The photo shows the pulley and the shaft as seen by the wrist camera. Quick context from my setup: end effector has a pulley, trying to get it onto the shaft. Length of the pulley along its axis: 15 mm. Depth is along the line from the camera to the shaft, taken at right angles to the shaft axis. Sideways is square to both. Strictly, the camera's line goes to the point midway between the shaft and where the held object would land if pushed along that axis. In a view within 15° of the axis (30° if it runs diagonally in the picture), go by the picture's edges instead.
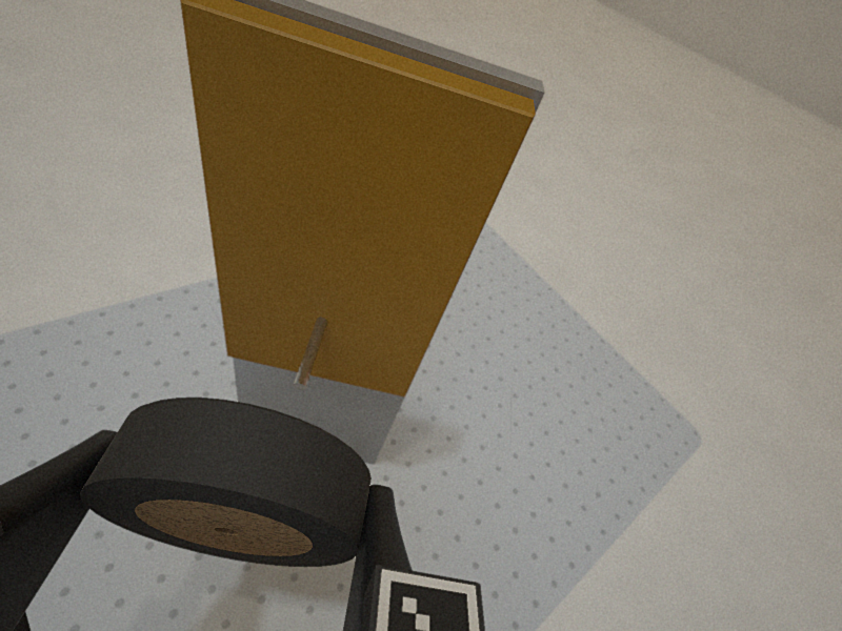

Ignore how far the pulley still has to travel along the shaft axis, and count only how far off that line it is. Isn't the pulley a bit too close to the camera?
Yes

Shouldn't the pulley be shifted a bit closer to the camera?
No

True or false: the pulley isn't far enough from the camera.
True

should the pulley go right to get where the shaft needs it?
yes

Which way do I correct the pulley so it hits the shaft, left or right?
right

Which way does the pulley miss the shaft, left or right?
left
